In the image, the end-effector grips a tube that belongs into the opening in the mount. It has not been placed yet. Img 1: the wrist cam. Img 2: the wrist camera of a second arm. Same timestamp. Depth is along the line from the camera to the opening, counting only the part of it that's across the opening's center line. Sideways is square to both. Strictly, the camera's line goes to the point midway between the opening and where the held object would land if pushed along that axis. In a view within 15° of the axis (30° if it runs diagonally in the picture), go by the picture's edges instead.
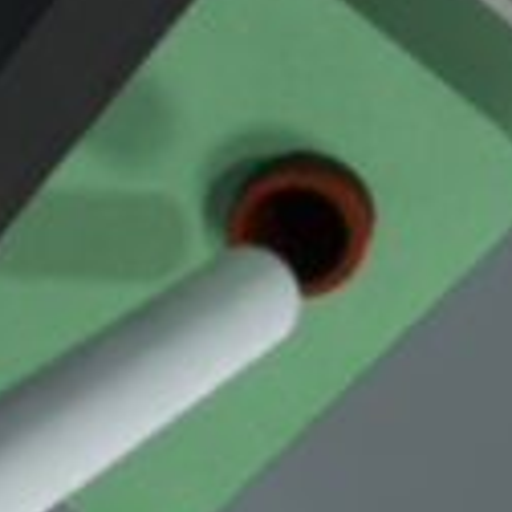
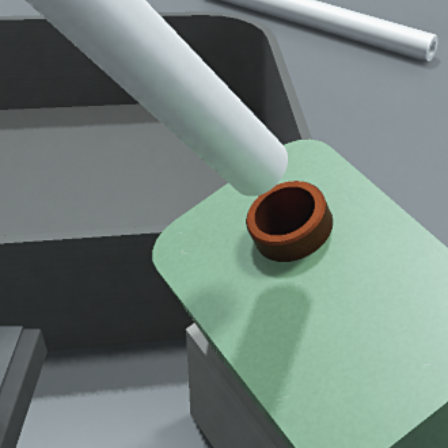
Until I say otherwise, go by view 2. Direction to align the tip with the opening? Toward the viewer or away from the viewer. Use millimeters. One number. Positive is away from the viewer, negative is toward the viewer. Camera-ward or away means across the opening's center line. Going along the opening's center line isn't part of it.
2
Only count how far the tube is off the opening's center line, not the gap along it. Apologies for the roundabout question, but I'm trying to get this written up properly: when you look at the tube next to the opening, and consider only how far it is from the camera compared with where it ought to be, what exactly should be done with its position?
Move it farther from the camera
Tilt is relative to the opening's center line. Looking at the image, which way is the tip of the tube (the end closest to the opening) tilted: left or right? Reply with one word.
right
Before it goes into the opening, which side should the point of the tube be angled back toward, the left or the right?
It should be angled back toward the left.
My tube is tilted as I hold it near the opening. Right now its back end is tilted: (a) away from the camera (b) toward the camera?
b
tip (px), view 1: (248, 297)
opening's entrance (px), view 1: (294, 236)
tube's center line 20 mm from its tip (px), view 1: (150, 363)
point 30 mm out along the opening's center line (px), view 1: (231, 377)
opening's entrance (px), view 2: (284, 210)
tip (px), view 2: (259, 167)
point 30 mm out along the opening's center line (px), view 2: (214, 67)
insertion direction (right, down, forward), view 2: [0.27, 0.58, 0.76]
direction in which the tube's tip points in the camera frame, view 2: [0.44, 0.39, 0.81]
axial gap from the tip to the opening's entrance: 12 mm
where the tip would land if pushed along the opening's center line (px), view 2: (285, 220)
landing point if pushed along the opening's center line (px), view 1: (273, 243)
